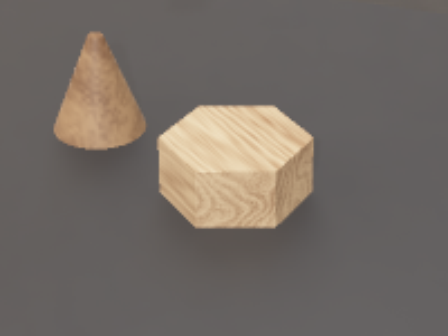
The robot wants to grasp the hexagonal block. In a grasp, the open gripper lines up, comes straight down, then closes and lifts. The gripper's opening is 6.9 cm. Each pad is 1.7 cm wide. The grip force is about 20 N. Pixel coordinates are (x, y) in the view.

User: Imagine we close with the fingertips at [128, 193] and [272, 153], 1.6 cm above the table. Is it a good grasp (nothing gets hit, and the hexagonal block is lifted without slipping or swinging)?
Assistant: No.
